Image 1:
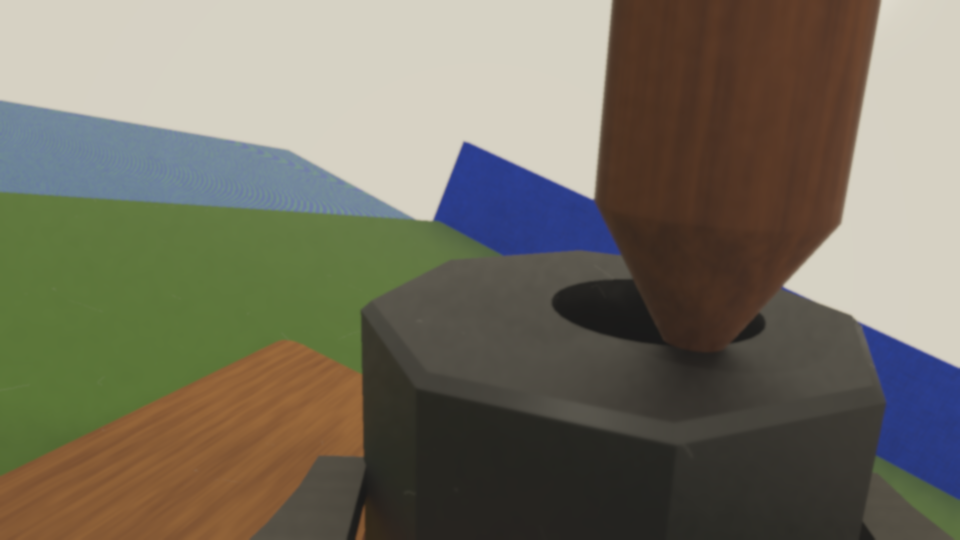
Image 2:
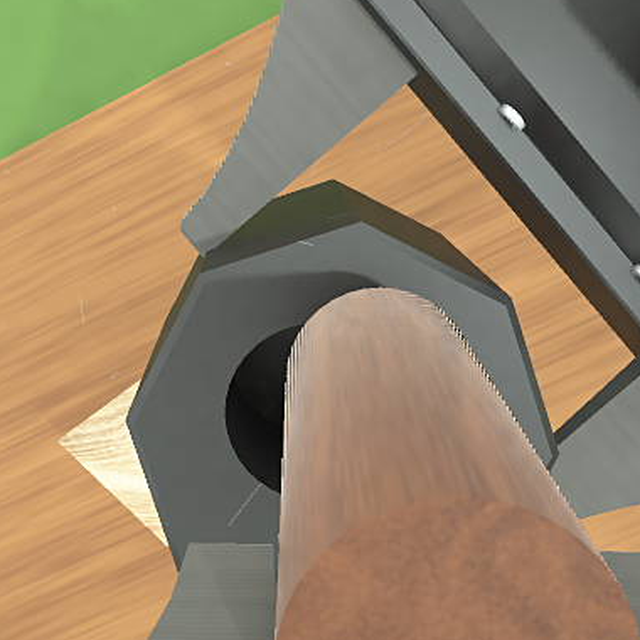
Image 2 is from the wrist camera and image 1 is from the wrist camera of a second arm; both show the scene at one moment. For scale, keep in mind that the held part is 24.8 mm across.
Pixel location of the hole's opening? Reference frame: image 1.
(654, 307)

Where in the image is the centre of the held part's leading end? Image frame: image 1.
(693, 340)

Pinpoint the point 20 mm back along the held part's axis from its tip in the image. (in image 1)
(717, 160)

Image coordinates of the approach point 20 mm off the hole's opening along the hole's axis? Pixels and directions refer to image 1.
(670, 150)

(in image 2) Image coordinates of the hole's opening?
(315, 412)

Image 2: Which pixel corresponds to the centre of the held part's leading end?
(372, 353)

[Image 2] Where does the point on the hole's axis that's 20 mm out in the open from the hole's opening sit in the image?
(322, 458)

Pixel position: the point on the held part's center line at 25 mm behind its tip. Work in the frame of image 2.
(385, 401)

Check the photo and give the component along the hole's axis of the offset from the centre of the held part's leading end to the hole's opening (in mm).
0.3

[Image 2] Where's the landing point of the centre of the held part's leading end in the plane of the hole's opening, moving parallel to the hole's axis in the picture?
(372, 352)

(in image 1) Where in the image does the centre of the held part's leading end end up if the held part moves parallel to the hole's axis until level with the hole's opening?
(693, 342)

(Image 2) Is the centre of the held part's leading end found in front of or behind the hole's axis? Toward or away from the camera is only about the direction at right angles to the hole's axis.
in front

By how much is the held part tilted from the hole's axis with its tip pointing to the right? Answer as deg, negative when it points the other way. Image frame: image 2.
+2

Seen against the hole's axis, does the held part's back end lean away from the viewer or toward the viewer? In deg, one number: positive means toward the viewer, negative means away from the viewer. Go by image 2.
0

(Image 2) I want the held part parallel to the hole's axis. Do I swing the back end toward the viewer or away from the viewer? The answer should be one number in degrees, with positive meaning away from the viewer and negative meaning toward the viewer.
0
